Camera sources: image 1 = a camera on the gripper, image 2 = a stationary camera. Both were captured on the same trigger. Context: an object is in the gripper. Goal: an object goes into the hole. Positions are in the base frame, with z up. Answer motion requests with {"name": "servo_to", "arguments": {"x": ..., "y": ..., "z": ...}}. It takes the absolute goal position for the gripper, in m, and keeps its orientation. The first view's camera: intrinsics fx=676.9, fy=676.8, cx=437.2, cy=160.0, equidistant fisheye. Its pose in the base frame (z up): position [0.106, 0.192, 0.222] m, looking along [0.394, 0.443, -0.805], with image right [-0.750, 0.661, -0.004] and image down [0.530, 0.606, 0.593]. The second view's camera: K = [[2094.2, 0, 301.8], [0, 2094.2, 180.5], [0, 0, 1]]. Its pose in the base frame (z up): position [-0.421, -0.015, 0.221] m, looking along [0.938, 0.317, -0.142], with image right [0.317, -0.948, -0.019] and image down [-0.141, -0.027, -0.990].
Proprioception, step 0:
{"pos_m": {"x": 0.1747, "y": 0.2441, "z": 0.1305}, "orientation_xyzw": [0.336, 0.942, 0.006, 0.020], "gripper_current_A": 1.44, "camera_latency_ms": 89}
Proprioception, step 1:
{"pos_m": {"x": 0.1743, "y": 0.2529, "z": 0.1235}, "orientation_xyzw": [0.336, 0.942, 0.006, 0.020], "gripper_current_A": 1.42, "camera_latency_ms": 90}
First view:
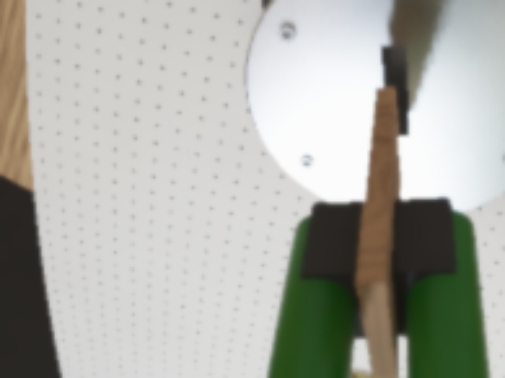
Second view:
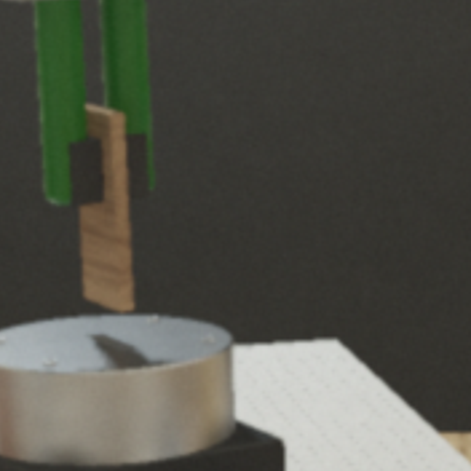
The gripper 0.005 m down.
{"name": "servo_to", "arguments": {"x": 0.1743, "y": 0.2529, "z": 0.1185}}
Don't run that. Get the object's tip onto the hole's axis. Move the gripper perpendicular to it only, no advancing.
{"name": "servo_to", "arguments": {"x": 0.1708, "y": 0.2506, "z": 0.1235}}
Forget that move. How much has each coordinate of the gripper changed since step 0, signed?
{"x": -0.0004, "y": 0.0088, "z": -0.0070}
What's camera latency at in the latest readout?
90 ms
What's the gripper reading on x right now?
0.1743 m
